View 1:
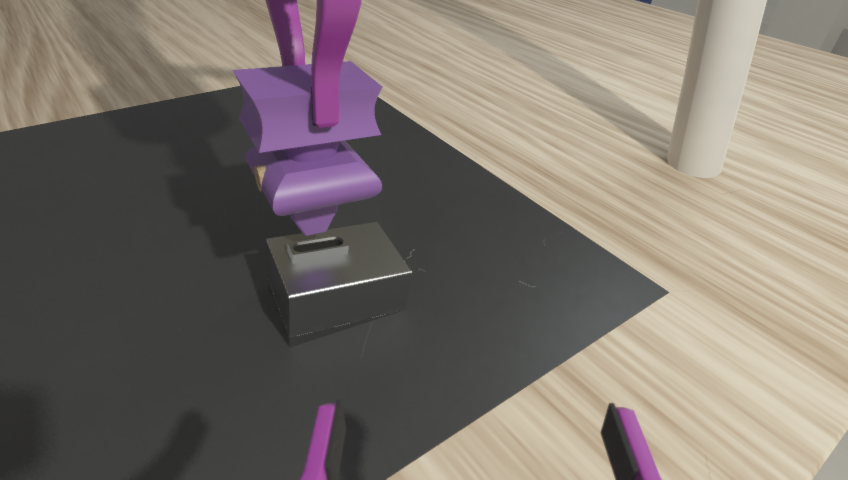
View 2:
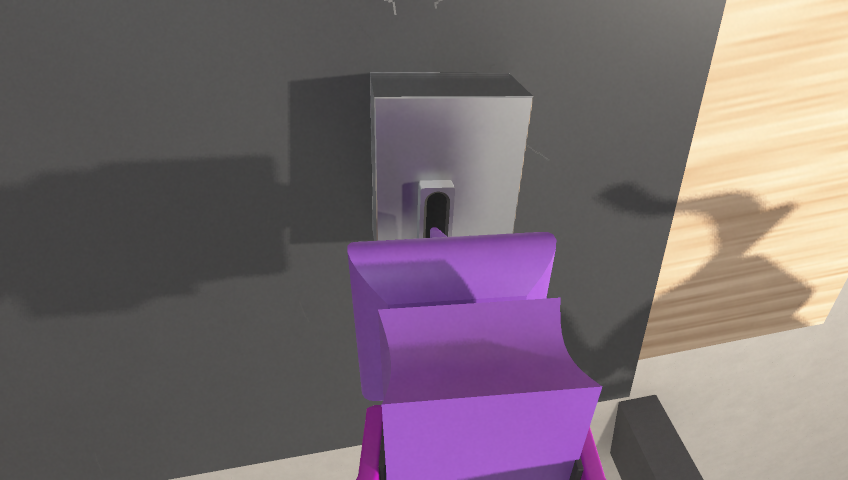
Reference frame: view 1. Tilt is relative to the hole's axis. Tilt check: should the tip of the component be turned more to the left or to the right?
left
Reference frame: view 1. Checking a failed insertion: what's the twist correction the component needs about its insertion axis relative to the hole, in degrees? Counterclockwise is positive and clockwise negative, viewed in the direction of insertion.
-2°
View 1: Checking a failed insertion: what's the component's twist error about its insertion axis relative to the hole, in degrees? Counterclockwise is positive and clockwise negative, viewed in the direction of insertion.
2°
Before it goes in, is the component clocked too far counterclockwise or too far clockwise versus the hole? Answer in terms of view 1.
counterclockwise
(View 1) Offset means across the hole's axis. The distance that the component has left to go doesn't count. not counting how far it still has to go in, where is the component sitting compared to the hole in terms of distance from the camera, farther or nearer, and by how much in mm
farther, 1 mm
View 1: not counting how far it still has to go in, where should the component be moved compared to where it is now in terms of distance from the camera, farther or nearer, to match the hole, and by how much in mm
nearer, 1 mm
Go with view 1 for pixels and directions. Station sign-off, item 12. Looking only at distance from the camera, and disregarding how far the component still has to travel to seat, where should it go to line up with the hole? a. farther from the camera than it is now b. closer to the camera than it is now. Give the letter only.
b
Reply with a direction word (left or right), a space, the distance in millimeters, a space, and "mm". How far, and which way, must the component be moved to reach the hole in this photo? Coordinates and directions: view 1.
right 2 mm
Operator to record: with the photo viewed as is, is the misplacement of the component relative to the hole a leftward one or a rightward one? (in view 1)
Leftward
